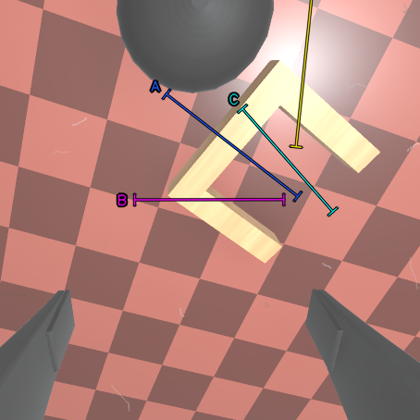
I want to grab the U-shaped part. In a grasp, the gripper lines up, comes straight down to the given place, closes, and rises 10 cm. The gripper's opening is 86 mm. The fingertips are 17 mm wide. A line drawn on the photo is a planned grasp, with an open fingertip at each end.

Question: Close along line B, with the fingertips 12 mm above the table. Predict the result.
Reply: It's held firmly, and lifts cleanly.
